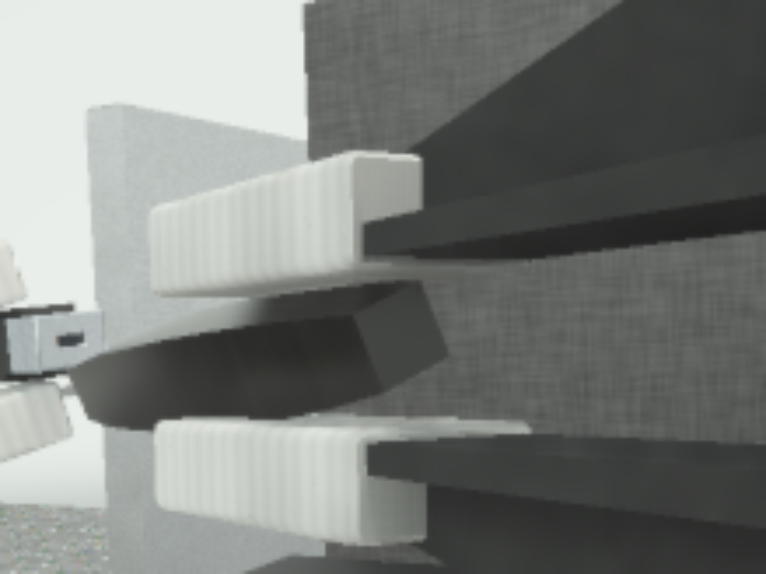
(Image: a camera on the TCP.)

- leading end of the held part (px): [71, 387]
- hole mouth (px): [72, 340]
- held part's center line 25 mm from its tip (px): [148, 375]
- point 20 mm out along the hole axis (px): [132, 335]
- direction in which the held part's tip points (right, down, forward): [-0.46, 0.03, 0.89]
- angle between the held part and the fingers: 4°
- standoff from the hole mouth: 1 mm
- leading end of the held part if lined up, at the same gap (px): [76, 340]
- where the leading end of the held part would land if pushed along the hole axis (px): [67, 387]
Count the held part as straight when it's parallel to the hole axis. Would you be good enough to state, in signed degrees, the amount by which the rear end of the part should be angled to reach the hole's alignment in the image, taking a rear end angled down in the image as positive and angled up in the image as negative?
+4°
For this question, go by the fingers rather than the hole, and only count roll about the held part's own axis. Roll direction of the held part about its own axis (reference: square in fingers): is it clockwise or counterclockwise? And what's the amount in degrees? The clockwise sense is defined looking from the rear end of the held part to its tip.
Can't tell exactly from this view: probably between 3° clockwise and 28° counterclockwise. A closer look or another angle would help.
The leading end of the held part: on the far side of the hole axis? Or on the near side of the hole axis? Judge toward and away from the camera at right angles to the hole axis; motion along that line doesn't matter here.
near side
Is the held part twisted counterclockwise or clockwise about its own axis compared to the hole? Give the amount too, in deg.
Unclear from this view: probably between 9° counterclockwise and 40° counterclockwise. I'd look again from closer, or from another side.
